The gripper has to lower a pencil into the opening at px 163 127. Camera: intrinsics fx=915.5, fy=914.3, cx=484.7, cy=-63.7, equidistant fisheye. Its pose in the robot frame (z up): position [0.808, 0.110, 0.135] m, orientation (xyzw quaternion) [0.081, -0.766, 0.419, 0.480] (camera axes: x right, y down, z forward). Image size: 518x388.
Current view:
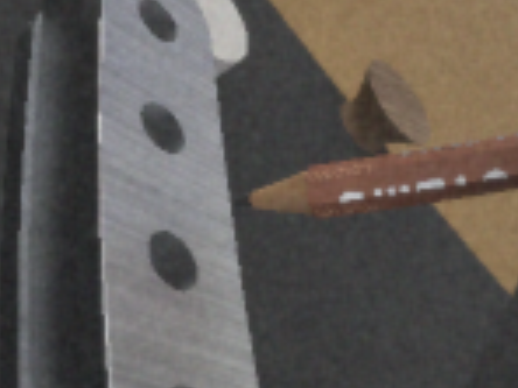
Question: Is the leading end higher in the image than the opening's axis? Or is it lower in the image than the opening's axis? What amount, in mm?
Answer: Lower, 19.4 mm
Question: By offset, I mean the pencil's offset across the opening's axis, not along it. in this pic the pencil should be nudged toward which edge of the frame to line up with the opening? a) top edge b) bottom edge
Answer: a
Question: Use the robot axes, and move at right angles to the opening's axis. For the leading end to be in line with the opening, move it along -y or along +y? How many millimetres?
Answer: -y, 16.4 mm
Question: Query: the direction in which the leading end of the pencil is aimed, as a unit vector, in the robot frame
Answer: [0.38, -0.19, -0.90]
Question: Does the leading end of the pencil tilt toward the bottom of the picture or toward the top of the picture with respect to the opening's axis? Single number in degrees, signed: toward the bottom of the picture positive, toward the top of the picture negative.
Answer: -24
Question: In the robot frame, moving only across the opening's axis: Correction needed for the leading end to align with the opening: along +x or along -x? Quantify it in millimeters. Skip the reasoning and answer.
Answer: +x, 11.1 mm
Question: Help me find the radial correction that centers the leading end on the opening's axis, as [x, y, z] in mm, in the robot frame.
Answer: [11.1, -16.4, 0.0]
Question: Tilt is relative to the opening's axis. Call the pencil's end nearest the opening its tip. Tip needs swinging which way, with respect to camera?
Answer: Away from the camera.
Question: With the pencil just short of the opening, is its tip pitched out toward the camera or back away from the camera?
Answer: Out toward the camera
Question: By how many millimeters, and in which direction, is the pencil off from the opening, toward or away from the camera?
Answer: 3.9 mm toward the camera
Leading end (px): (233, 202)
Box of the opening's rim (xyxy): [140, 102, 184, 154]
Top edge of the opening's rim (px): (146, 102)
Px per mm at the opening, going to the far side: 2.8
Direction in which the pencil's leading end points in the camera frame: [-0.98, 0.18, 0.05]
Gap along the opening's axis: 6.3 mm
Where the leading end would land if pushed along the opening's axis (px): (210, 217)
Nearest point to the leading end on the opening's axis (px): (184, 112)
